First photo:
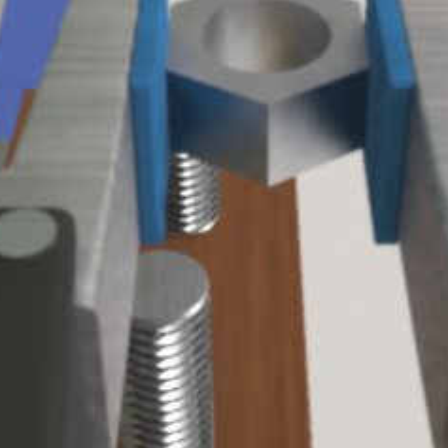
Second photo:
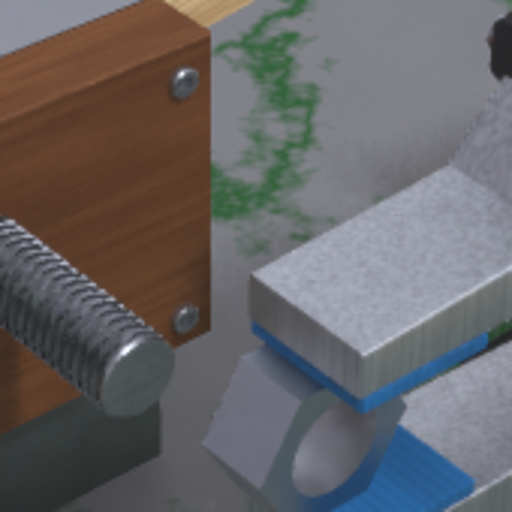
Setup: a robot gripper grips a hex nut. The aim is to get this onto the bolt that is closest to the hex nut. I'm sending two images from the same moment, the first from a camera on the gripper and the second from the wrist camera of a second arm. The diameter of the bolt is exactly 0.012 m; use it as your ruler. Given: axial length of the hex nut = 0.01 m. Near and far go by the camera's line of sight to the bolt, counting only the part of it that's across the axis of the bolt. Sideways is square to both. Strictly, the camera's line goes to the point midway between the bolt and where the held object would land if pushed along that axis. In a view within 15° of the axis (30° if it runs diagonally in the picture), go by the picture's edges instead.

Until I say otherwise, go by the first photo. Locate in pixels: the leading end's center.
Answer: [266, 115]
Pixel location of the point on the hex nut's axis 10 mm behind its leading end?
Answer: [266, 35]
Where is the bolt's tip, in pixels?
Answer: [159, 284]
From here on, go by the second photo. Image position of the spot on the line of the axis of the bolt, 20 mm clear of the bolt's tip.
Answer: [243, 462]
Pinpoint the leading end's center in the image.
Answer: [274, 401]
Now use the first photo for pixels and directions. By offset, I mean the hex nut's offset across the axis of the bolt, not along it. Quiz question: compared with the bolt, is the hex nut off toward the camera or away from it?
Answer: Toward it
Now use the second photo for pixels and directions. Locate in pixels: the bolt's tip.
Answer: [139, 378]
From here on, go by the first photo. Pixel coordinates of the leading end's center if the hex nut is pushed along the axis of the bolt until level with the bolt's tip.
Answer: [264, 286]
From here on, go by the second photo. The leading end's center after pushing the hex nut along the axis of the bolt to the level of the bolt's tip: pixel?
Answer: [141, 299]
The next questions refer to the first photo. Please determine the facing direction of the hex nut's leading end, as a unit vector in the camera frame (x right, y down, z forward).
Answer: [0.01, 0.82, 0.57]
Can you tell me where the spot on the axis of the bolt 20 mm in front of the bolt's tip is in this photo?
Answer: [151, 148]
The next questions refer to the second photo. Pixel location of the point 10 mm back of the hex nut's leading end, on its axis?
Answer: [334, 446]
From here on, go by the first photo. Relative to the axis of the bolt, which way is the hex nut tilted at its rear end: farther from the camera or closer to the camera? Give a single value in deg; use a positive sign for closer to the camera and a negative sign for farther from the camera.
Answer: 1.2
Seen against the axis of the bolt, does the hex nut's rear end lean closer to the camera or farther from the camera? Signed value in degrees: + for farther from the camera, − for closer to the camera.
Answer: -1.2
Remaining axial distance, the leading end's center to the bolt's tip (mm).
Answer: 24.8 mm
